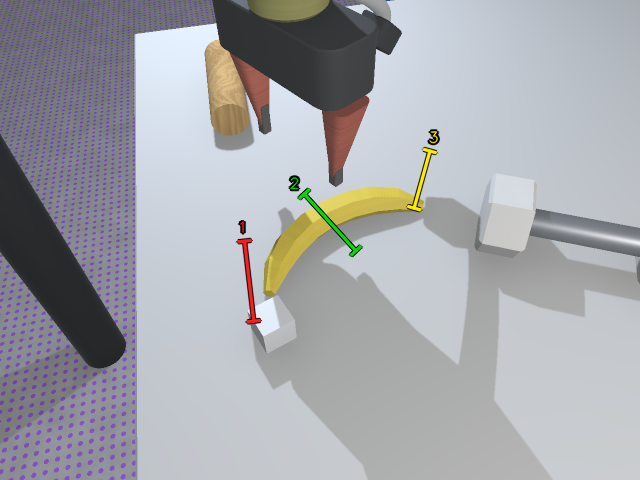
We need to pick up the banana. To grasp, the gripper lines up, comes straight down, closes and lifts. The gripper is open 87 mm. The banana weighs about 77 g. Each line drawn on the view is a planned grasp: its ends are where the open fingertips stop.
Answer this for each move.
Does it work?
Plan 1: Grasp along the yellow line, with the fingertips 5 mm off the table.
No.
